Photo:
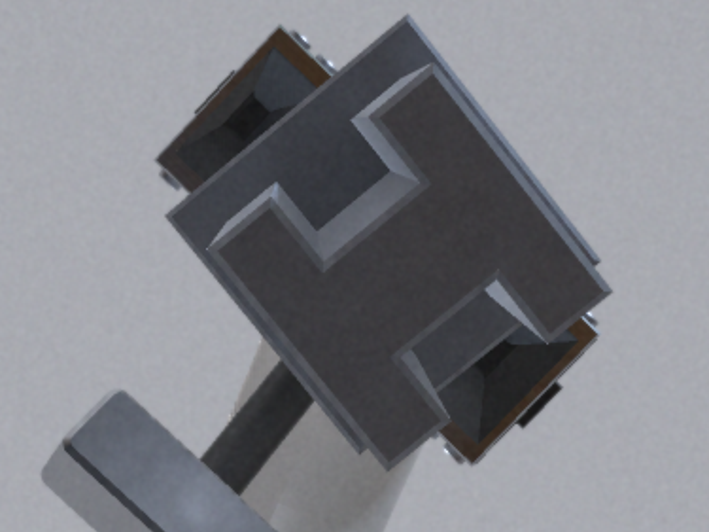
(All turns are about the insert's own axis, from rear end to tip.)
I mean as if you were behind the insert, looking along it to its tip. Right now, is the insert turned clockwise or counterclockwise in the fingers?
Counterclockwise

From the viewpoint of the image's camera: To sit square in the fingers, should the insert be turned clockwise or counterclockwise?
Counterclockwise
